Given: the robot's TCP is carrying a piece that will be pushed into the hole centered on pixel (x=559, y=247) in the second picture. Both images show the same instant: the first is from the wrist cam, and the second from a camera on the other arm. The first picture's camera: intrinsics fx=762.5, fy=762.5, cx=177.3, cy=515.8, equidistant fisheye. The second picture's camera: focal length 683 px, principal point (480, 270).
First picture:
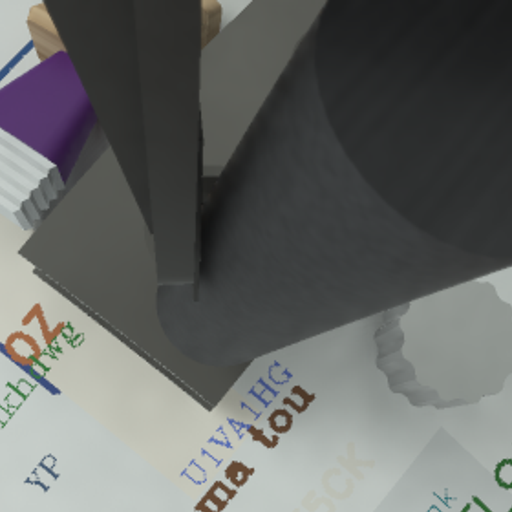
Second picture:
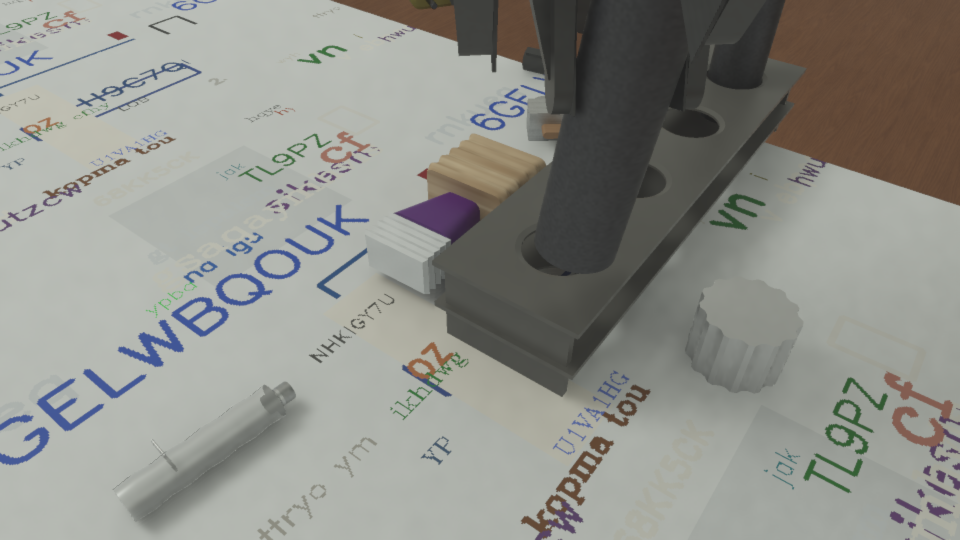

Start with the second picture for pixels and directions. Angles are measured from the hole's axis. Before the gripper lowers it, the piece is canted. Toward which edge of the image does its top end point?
Right
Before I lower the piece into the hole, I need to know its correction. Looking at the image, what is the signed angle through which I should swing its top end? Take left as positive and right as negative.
7°
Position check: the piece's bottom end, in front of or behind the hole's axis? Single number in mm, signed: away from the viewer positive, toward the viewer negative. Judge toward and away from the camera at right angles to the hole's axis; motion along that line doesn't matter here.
-20.3
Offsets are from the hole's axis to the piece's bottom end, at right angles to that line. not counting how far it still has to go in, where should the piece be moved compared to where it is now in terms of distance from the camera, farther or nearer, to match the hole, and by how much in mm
farther, 20.3 mm
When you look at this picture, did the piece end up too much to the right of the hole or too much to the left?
right
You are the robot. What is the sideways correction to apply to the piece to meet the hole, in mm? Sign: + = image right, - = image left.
-4.7 mm
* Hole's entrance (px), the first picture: (212, 227)
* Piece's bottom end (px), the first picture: (220, 303)
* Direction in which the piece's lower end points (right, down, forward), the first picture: [-0.13, -0.11, 0.98]
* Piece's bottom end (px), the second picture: (575, 244)
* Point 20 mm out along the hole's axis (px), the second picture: (564, 198)
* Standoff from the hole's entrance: 18.6 mm
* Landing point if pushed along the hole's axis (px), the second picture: (569, 290)
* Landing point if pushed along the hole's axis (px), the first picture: (214, 320)
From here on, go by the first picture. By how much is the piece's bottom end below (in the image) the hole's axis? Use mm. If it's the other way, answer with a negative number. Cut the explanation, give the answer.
+20.8
